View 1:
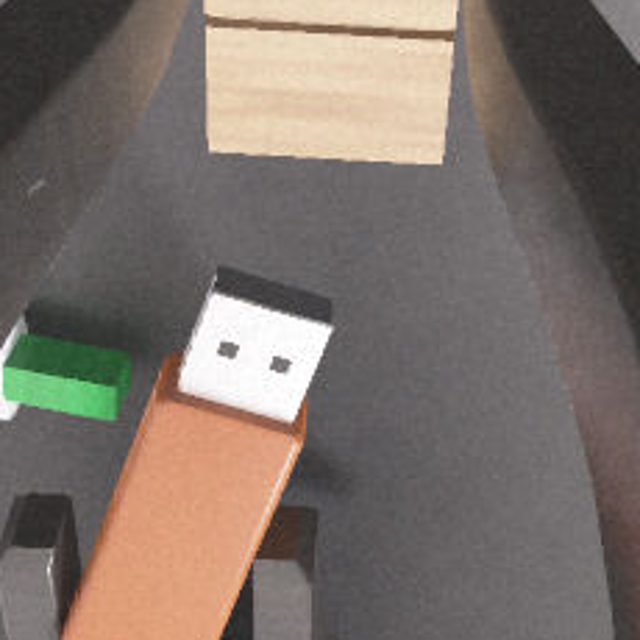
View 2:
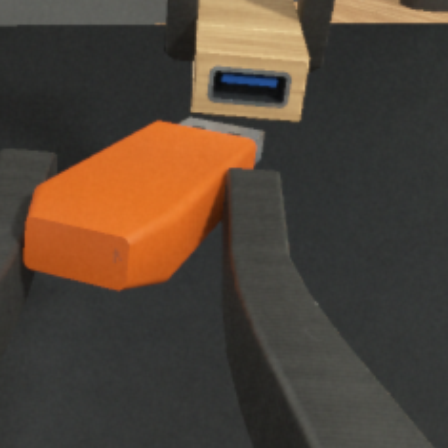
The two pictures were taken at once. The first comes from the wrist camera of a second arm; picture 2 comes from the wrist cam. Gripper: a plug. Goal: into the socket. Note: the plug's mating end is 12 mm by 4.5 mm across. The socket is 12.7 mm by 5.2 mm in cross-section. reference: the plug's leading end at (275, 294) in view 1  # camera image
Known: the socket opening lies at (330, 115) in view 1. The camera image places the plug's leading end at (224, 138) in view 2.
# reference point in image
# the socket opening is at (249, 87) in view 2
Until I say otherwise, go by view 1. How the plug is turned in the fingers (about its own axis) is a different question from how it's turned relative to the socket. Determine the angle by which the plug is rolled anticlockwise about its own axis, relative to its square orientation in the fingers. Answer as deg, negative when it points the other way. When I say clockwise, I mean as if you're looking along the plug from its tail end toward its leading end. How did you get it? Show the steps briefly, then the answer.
Across its leading end, its midline runs from (216, 276) to (334, 312)
Square in the fingers, that would run from (216, 275) to (334, 314)
So it's rolled about 2° clockwise
So: -2
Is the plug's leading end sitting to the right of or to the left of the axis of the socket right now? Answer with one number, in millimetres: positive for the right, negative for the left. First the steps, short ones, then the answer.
Leading end at (275, 294), socket at (330, 115)
Gap along the axis ≈ 21.9 mm
Pushed straight in, it lands at (277, 115)
Its miss has a component of 52.8 px to the left
Scale that way ≈ 11.43 px/mm
Offset = 52.8 / 11.43 = 4.6 mm
So: -4.6
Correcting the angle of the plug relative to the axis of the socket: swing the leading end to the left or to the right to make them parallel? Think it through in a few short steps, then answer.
Leading end at (275, 294)
30 mm back along its center line: (180, 531)
If it were straight, that would be at (273, 493)
The difference has a component of 89.2 px to the left
At about 9.57 px/mm, that's 89.2 / 9.57 = 9.3 mm
Its tail end leans asin(9.3 / 30) = 18° that way, so its leading end points to the right
So: left
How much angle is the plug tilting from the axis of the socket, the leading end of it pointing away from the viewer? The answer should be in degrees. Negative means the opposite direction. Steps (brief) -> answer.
Leading end at (275, 294)
30 mm back along its center line: (180, 531)
If it were straight, that would be at (273, 493)
The difference has a component of 48.0 px toward the viewer
At about 8.87 px/mm, that's 48.0 / 8.87 = 5.4 mm
Its tail end leans asin(5.4 / 30) = 10° that way, so its leading end points away from the viewer
So: 10
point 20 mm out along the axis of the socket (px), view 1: (324, 279)
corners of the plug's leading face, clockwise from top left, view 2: (188, 116), (265, 130), (260, 159), (185, 145)
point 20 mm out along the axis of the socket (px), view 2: (253, 137)
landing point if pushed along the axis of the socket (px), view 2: (223, 82)
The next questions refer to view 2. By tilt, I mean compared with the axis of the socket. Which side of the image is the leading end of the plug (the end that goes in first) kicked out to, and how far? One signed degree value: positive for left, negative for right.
-15°
